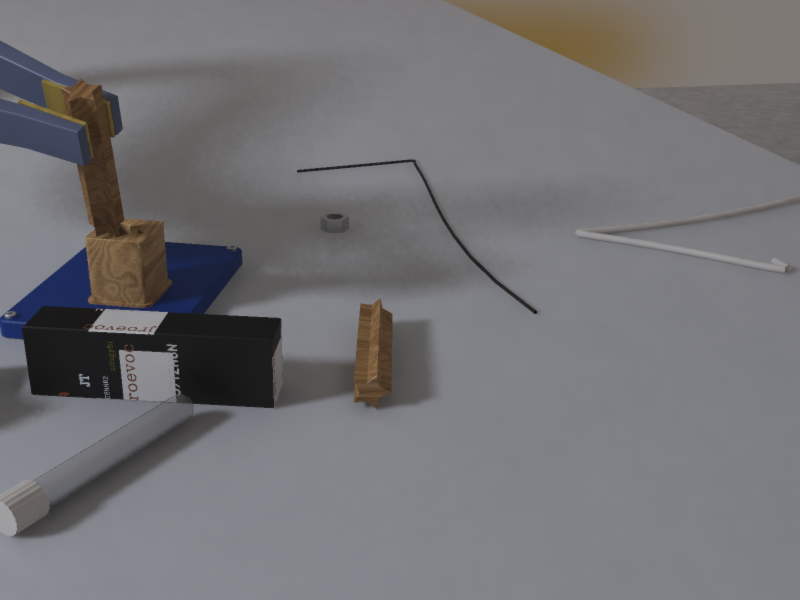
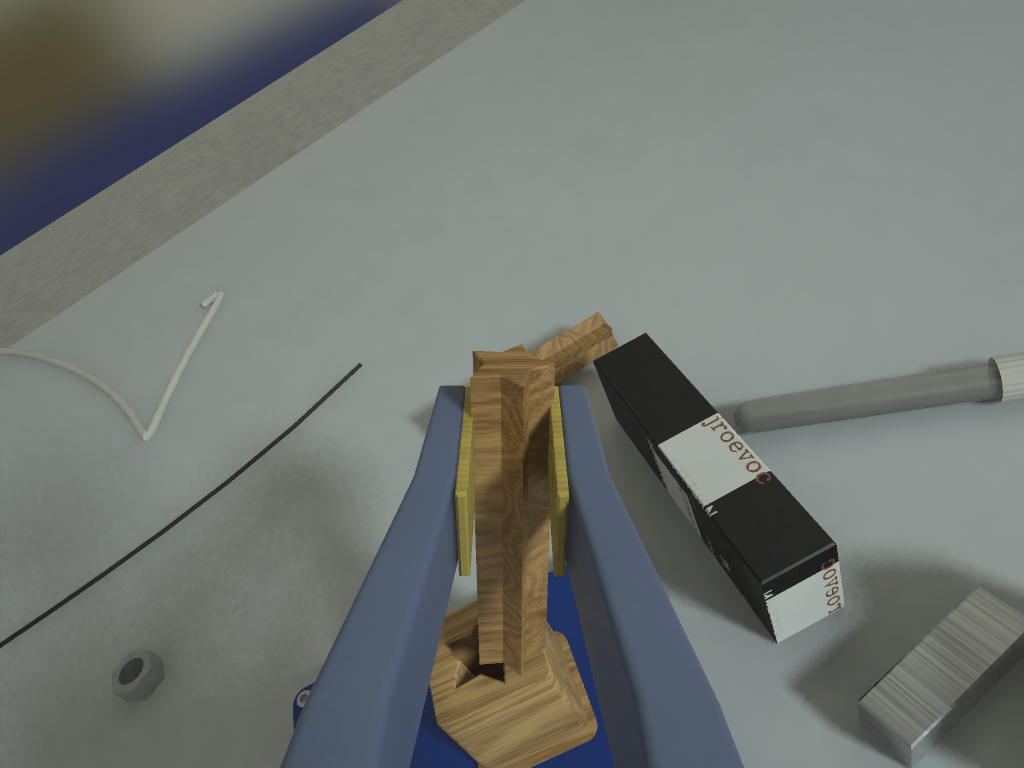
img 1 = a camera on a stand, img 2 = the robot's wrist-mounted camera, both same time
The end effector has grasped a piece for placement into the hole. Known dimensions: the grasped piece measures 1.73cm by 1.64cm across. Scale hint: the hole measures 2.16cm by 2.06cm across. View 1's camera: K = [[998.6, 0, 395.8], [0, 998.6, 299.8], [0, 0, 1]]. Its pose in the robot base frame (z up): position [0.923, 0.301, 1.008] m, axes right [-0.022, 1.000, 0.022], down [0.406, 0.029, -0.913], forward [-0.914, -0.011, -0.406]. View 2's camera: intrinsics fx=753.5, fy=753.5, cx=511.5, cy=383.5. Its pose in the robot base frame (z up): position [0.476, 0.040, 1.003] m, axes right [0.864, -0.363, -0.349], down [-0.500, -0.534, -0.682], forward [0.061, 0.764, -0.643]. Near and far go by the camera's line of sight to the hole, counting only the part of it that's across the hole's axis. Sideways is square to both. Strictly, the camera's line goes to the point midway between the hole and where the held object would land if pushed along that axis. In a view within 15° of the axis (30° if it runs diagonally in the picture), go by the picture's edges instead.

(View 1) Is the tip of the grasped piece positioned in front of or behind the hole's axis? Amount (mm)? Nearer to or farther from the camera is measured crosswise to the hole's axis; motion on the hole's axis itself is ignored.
5.2 mm in front

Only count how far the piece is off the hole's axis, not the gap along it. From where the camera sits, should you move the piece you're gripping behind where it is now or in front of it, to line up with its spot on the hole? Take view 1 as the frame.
Behind

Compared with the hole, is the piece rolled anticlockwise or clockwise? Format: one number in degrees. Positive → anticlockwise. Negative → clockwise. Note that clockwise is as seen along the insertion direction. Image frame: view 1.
-14

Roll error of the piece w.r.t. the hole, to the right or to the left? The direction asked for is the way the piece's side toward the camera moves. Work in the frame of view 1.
left

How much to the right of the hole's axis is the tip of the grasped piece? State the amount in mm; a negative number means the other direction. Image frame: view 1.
-8.5

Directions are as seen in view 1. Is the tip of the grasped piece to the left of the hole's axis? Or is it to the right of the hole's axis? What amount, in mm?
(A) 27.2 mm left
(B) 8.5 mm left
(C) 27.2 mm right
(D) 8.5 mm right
B

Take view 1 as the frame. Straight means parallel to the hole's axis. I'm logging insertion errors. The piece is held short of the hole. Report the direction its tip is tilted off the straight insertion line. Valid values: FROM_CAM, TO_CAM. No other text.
FROM_CAM

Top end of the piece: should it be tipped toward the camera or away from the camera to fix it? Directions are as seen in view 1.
away

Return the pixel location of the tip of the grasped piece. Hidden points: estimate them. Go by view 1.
[107, 226]

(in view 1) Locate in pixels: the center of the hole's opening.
[125, 229]

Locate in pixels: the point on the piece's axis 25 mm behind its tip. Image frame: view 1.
[100, 188]

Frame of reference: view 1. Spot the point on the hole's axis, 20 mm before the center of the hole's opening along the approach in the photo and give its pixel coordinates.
[121, 191]

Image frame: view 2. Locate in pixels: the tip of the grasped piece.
[509, 647]

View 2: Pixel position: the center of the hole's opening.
[481, 649]

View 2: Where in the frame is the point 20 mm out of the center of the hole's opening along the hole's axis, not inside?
[450, 612]

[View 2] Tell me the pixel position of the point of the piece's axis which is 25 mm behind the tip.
[509, 575]

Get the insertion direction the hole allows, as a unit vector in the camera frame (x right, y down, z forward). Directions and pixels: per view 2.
[0.35, 0.68, 0.64]

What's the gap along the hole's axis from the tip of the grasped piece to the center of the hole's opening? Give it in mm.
4.1 mm

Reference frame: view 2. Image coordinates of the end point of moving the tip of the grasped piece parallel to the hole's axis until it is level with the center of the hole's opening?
[515, 655]

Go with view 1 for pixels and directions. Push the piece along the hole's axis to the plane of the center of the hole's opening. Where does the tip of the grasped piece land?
[107, 234]

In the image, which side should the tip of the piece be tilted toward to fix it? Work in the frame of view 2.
Right

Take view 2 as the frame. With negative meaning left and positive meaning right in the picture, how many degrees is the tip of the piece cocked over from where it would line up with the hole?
-24°
